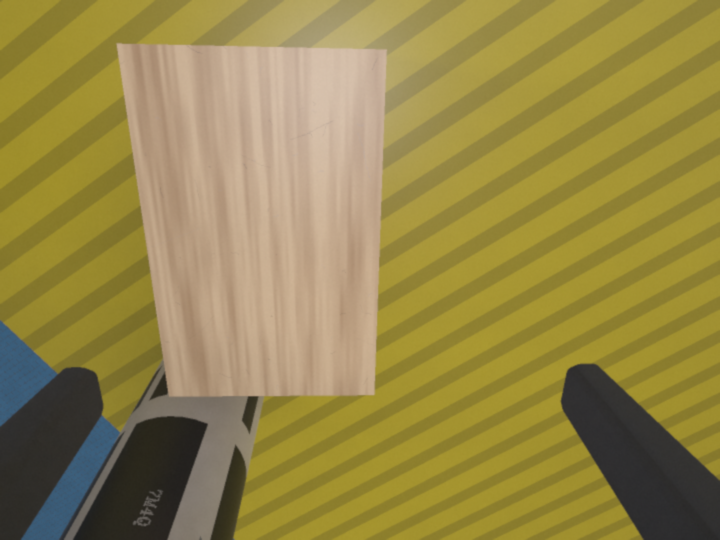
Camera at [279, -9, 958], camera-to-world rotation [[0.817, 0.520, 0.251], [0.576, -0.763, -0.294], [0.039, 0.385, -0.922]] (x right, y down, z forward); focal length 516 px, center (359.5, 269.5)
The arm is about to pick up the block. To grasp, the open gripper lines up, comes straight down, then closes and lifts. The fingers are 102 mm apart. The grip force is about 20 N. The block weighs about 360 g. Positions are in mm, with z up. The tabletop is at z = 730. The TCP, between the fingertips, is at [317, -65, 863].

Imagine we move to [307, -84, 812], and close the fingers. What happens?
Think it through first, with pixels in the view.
Open fingertips: [114, 321] and [438, 320]
Their height above the table: 82 mm
Way in: clear.
The fingers overlap it by 8 mm from their tips.
Width at the pads: 64 mm
Once gripped, the pads press on it head-on.
Weight: about 360 g
Center of mass: [280, 202], 29 mm horizontally from the middle of where it's gripped
The pads can hold that.
Answer: It's held firmly, and lifts cleanly.

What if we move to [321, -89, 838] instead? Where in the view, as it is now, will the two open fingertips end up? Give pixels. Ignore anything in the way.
[115, 405] and [481, 401]

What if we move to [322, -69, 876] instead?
[90, 456] and [595, 449]
